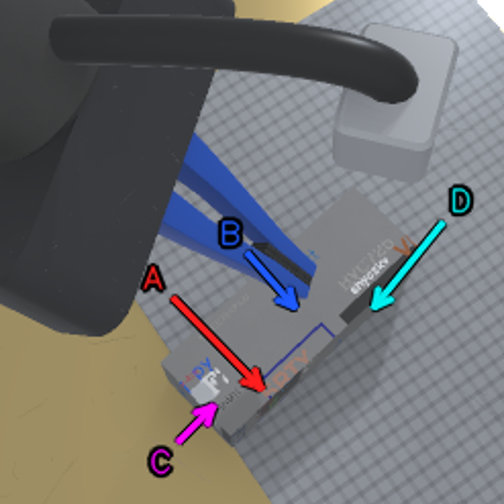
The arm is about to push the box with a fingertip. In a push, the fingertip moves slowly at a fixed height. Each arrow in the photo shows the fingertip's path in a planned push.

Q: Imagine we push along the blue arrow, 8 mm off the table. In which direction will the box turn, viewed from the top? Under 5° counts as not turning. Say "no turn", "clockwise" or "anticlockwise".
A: clockwise
